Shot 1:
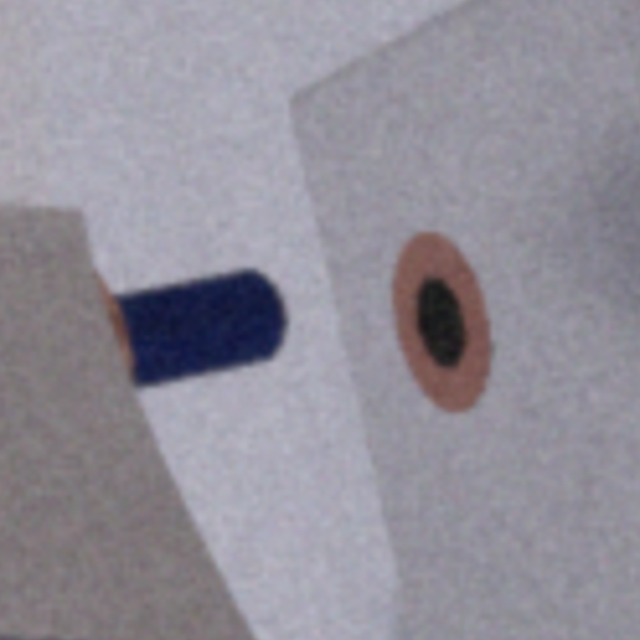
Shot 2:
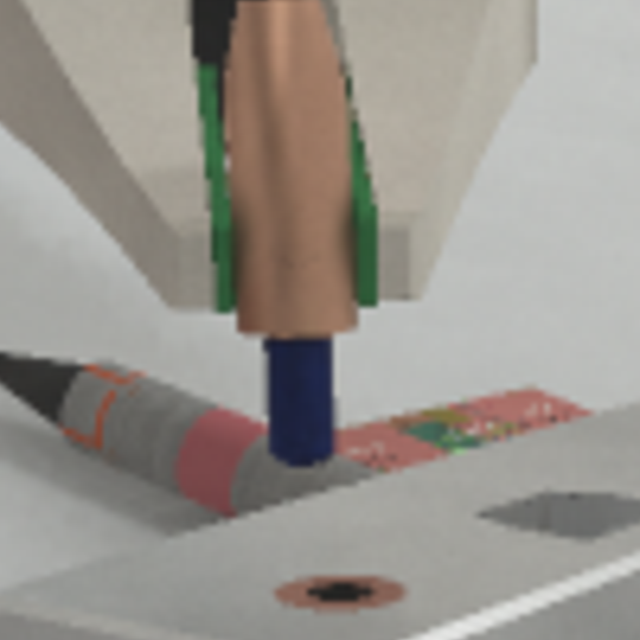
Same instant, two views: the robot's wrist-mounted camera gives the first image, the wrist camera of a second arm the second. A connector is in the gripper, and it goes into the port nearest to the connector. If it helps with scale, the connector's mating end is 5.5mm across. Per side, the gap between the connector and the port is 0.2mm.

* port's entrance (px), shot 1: (440, 322)
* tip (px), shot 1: (272, 312)
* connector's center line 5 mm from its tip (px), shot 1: (193, 328)
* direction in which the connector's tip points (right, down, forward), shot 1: [0.91, -0.15, 0.38]
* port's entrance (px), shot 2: (340, 592)
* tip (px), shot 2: (303, 461)
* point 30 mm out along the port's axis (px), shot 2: (326, 232)
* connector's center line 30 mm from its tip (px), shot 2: (284, 92)
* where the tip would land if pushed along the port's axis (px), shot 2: (308, 597)
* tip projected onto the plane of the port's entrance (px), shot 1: (441, 276)
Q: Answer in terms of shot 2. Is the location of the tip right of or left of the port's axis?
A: left
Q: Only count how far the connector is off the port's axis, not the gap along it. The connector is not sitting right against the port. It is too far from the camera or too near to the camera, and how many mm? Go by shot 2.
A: Too near to the camera, by 1.2 mm.
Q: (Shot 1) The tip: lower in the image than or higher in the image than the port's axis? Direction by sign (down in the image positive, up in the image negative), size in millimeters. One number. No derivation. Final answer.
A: -2.7
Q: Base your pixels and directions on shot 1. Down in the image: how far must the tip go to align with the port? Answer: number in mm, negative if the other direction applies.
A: 2.7
